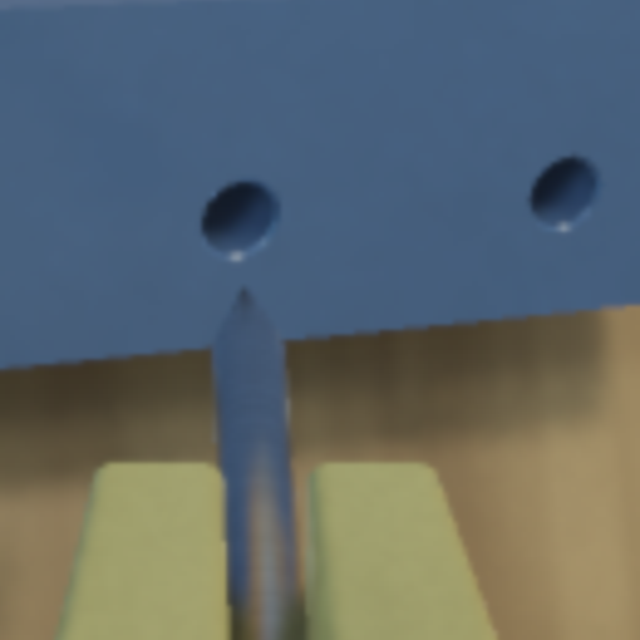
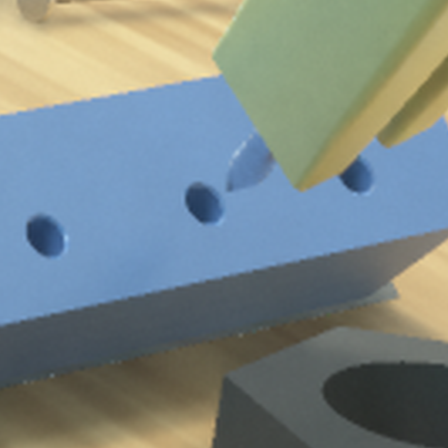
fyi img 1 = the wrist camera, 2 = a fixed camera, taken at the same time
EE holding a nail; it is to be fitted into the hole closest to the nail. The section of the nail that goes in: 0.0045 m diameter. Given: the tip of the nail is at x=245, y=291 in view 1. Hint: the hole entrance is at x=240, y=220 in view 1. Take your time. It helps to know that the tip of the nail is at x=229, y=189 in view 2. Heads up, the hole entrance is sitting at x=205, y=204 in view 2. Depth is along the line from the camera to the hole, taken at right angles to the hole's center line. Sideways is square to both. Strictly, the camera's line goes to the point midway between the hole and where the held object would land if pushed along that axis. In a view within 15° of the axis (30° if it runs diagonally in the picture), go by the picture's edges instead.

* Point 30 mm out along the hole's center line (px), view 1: x=455, y=475
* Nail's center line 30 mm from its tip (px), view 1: x=262, y=592
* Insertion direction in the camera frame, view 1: [-0.37, -0.28, 0.88]
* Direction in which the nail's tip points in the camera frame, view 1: [0.00, -0.30, 0.96]
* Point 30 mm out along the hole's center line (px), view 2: x=368, y=73
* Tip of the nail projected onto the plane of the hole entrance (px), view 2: x=195, y=217
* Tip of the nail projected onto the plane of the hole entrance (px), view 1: x=204, y=241
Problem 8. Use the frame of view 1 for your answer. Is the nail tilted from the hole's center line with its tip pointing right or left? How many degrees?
Right, 18°
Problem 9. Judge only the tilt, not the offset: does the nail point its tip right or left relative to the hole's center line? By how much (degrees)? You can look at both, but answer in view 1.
Right, 18°
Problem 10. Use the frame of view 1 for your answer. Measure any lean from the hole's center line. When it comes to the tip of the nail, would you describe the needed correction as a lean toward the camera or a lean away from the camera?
Toward
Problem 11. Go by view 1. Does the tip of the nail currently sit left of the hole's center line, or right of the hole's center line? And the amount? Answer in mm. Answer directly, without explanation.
Left, 2.7 mm
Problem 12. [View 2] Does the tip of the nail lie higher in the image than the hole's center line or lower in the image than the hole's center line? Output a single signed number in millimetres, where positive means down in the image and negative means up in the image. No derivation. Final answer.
+0.4
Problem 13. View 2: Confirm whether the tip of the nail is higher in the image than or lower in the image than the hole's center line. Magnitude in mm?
Lower, 0.4 mm
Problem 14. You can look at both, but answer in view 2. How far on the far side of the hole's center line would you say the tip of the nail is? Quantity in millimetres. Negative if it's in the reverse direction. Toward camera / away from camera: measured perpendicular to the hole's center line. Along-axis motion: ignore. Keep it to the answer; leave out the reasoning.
-2.7
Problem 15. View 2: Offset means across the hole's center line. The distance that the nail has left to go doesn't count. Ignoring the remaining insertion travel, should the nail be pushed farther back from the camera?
Yes.
